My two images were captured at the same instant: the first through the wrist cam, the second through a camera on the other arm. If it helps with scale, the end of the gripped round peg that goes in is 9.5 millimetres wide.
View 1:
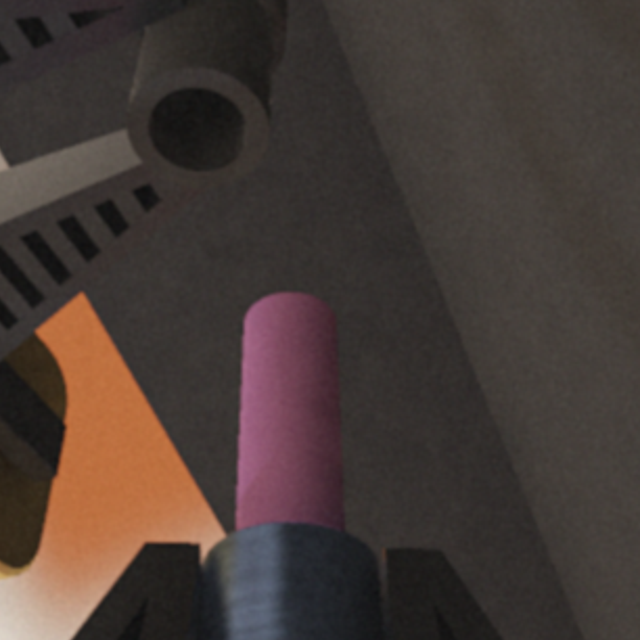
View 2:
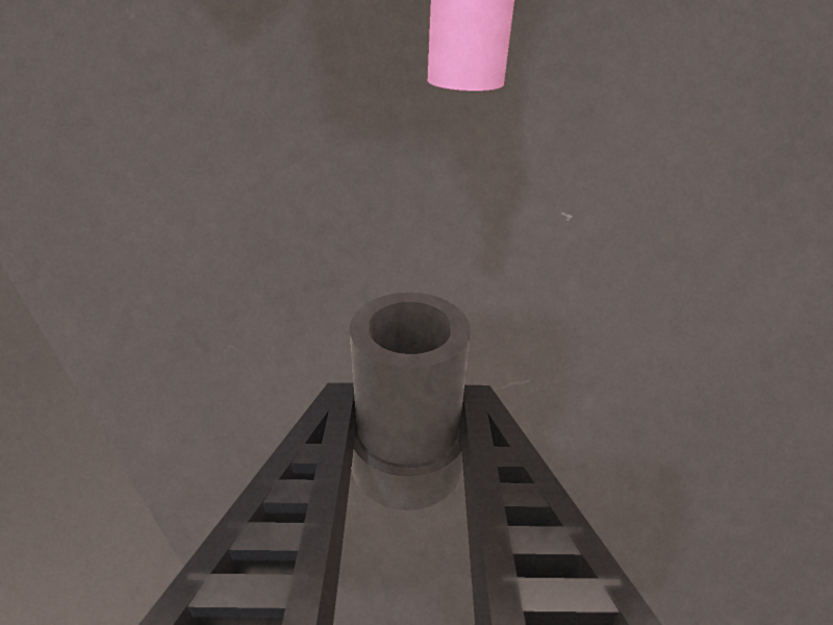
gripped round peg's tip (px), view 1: (290, 325)
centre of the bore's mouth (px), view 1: (198, 131)
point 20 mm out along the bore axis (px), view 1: (182, 240)
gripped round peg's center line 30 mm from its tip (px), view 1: (290, 585)
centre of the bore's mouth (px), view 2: (410, 326)
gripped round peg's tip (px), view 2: (465, 82)
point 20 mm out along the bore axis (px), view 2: (412, 196)
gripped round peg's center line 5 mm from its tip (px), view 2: (469, 36)
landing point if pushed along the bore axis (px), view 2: (449, 287)
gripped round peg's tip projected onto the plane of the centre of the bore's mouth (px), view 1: (296, 144)

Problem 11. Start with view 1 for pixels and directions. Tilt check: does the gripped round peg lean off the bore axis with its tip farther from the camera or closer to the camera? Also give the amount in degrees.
0°

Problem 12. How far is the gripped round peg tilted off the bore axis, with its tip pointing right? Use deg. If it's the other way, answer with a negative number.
-1

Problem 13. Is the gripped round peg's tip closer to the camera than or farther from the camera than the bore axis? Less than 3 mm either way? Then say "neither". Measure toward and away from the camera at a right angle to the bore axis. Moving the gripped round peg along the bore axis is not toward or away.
neither

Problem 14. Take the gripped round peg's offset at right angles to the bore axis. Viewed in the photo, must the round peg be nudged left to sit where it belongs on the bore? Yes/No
Yes

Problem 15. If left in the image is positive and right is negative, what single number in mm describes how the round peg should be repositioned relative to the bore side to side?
+12.1 mm
